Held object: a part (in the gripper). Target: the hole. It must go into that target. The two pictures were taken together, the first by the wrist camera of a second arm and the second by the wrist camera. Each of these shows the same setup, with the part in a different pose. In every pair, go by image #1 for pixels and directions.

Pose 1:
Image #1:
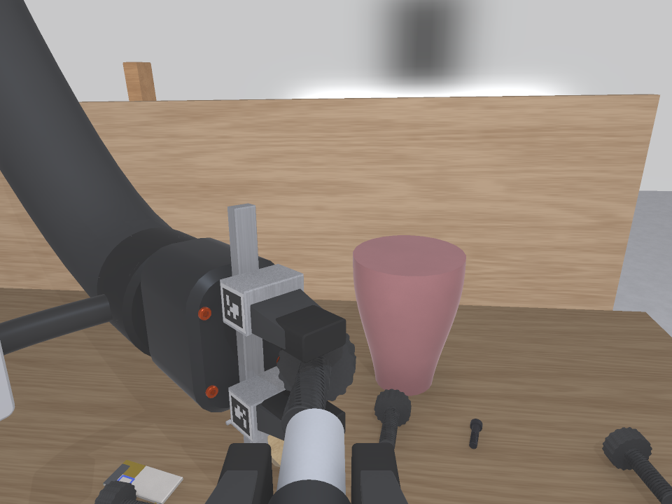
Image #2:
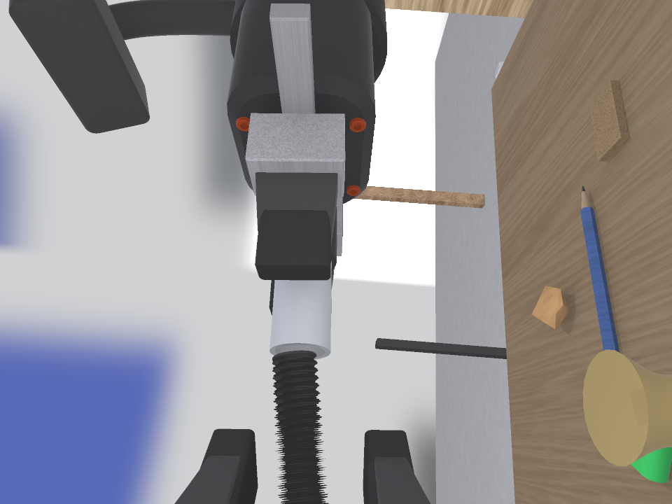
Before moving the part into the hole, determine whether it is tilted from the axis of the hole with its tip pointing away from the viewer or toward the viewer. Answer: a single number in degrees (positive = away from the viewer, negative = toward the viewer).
-6

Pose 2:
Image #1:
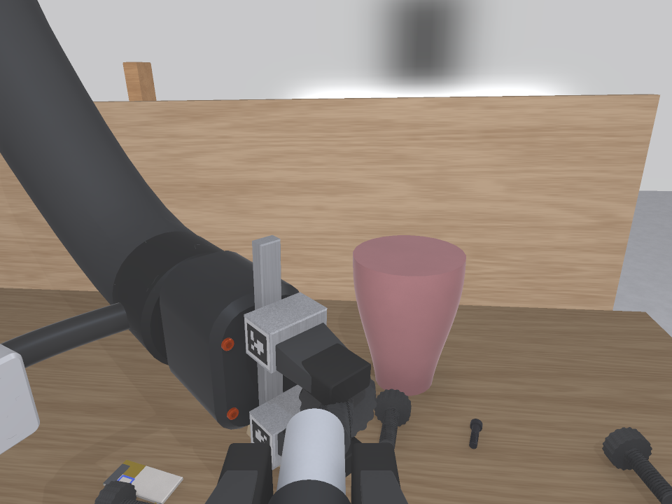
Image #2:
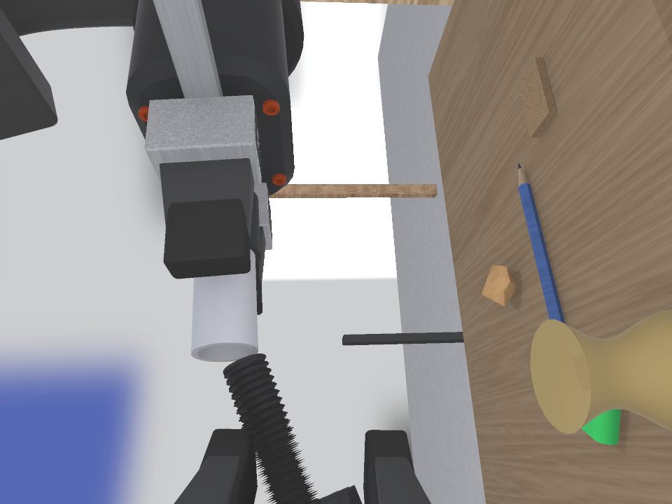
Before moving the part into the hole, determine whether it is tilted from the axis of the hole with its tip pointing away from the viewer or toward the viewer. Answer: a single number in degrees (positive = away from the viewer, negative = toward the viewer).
-18

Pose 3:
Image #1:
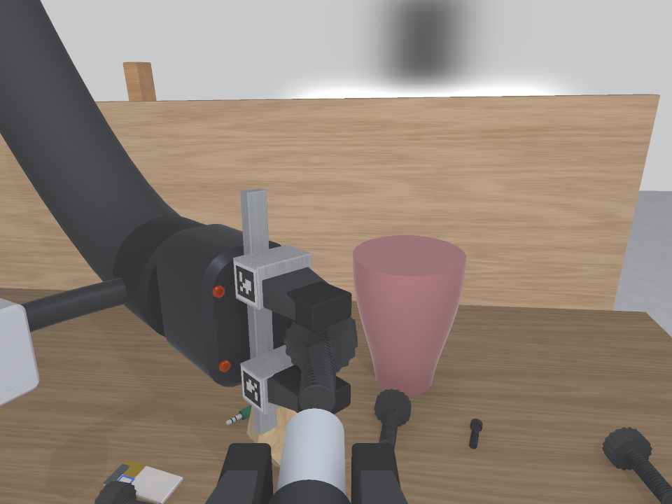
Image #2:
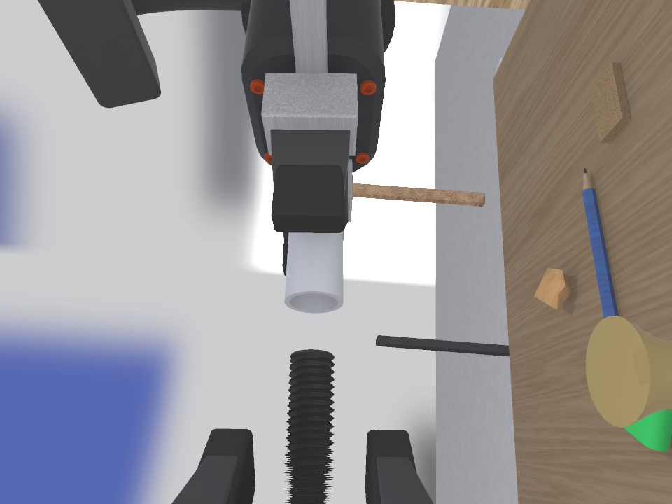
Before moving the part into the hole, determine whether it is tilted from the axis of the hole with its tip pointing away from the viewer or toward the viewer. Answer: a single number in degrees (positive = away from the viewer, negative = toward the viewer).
0

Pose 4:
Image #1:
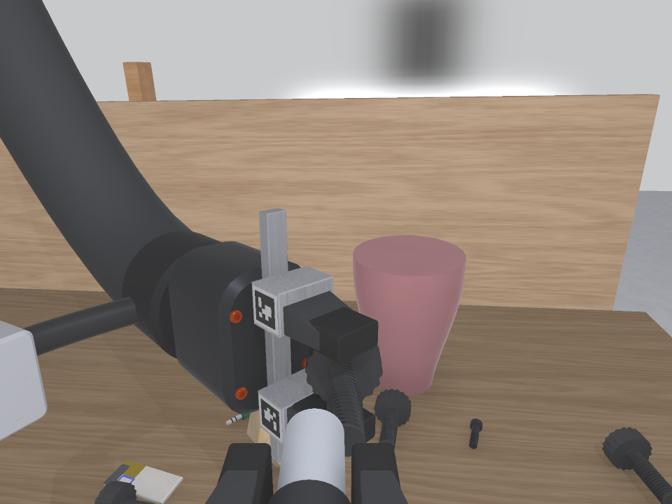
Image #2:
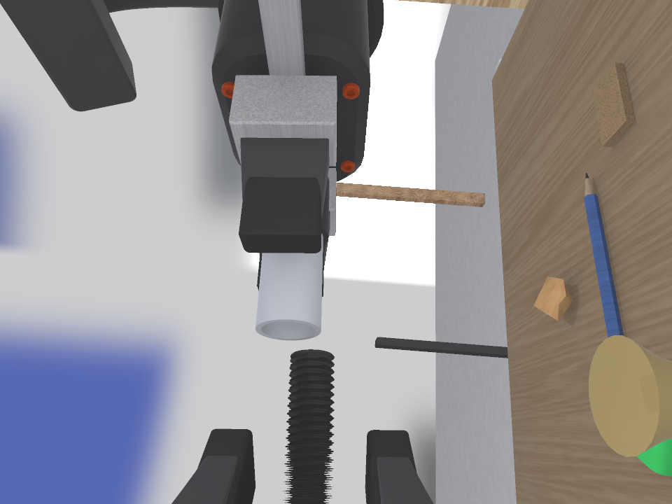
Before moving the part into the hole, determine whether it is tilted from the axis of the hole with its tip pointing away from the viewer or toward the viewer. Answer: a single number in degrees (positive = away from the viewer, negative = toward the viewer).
0

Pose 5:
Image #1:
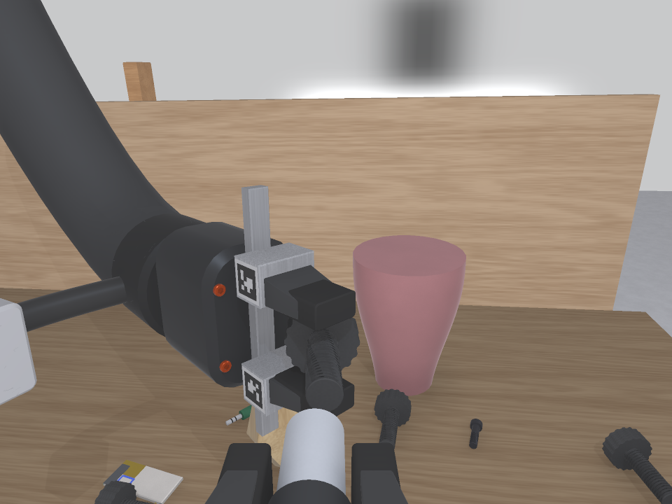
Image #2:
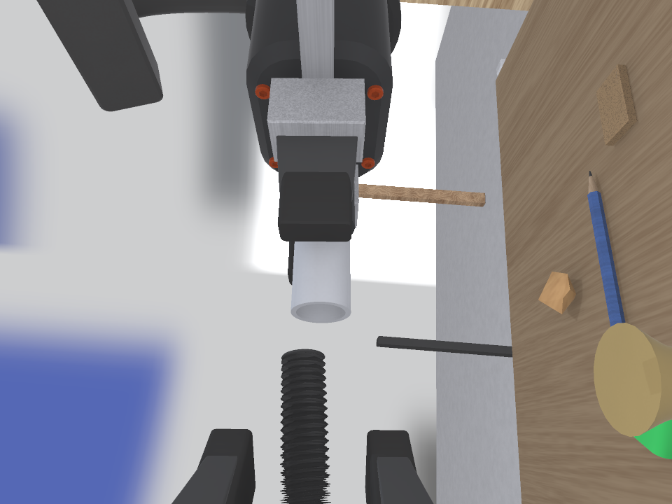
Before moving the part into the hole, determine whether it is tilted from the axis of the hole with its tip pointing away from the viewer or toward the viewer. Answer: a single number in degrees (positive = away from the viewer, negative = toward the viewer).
-4
